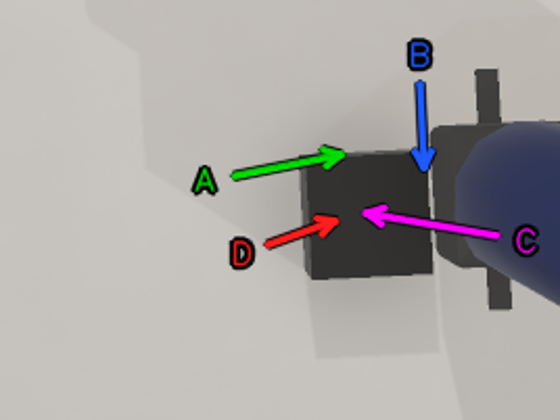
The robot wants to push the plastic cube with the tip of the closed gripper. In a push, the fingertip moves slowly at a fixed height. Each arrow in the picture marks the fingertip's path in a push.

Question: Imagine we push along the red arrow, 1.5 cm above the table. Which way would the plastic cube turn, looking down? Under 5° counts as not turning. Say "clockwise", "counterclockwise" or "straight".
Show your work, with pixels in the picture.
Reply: The push goes from (268, 244) to (335, 220).
In the picture, it goes mostly right.
The center of mass is at (364, 212).
The push's line passes through the center of mass.
Pushing right, through the center of mass, slides it with almost no turn.
Answer: straight
